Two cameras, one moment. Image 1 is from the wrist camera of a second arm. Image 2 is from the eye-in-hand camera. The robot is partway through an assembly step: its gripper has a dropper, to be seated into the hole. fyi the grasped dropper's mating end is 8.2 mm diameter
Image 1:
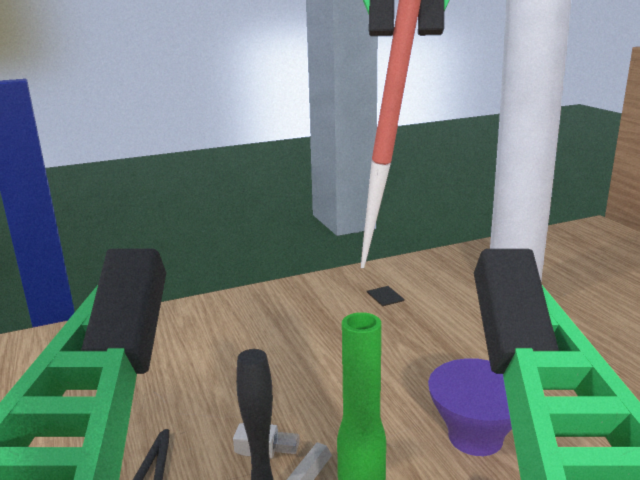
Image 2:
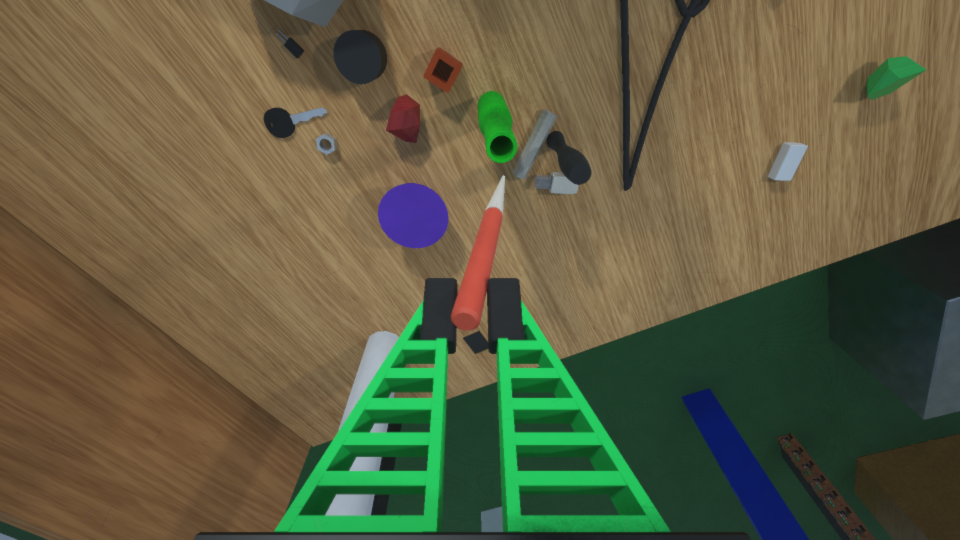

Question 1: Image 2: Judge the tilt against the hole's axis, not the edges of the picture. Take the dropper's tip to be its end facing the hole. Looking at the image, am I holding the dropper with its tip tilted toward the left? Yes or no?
No
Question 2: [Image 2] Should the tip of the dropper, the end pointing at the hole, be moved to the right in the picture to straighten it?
No
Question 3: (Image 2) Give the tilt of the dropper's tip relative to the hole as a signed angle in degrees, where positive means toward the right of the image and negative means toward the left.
+9°
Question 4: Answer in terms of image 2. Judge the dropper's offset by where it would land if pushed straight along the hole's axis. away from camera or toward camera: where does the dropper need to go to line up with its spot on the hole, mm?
toward camera, 9 mm
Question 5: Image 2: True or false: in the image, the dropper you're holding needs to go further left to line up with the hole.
False
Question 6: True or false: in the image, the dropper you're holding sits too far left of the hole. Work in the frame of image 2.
True
